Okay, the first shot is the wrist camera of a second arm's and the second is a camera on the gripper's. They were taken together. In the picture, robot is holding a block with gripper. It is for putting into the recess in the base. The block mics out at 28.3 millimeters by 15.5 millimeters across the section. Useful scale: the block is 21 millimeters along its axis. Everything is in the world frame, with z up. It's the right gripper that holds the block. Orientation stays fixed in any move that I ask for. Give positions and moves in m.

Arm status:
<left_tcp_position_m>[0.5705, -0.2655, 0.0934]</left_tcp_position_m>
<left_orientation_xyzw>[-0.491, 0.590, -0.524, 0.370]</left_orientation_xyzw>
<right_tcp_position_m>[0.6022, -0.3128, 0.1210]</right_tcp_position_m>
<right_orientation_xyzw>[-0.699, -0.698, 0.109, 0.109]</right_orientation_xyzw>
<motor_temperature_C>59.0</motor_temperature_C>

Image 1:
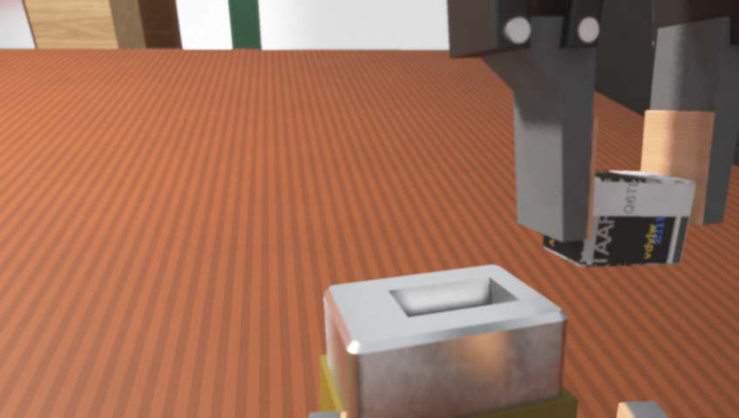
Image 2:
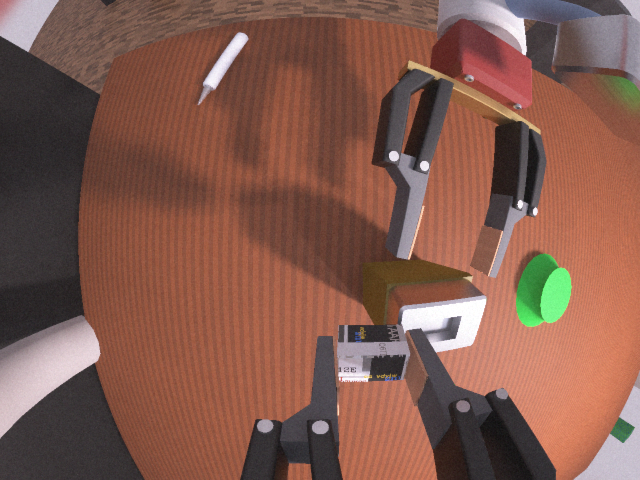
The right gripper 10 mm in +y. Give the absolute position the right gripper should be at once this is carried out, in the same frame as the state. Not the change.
[0.6022, -0.3028, 0.1210]
